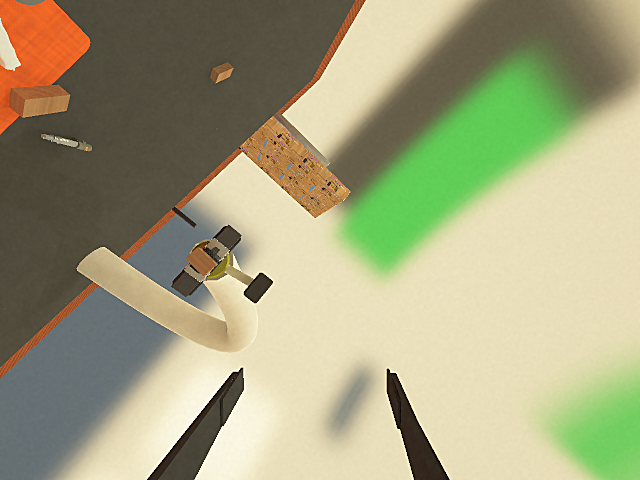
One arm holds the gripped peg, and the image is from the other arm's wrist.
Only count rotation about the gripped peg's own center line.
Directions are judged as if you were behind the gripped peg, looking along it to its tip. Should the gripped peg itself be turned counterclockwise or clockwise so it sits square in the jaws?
clockwise
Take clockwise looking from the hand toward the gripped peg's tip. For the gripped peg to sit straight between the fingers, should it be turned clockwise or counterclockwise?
clockwise
